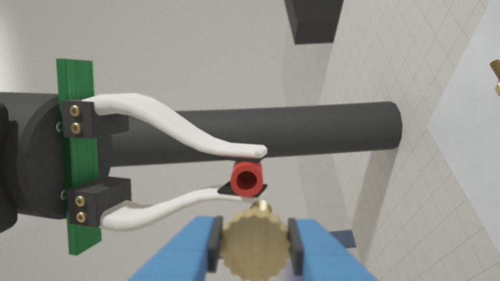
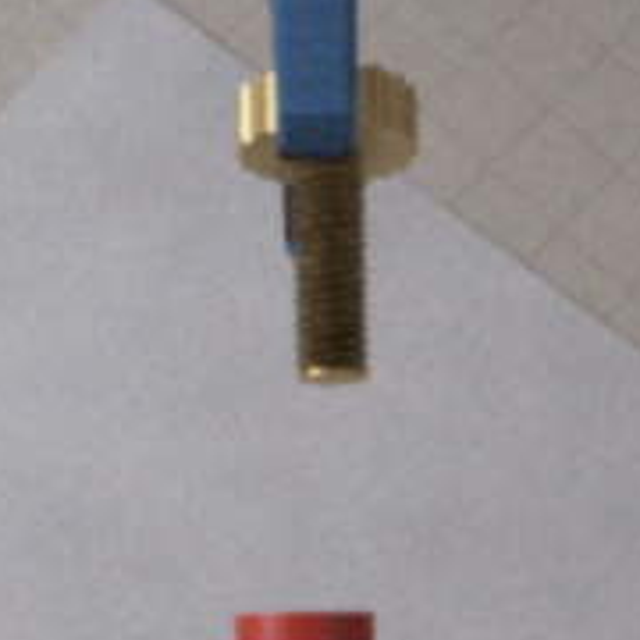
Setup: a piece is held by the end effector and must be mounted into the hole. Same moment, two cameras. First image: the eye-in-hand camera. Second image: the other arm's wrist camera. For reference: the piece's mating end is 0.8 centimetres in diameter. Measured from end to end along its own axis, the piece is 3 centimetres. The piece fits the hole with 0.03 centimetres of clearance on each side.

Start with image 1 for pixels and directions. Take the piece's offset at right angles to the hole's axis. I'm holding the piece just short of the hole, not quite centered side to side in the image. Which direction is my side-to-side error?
Rightward.
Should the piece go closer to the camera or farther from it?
Closer
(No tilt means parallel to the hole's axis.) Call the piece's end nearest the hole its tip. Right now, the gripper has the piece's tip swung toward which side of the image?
Right
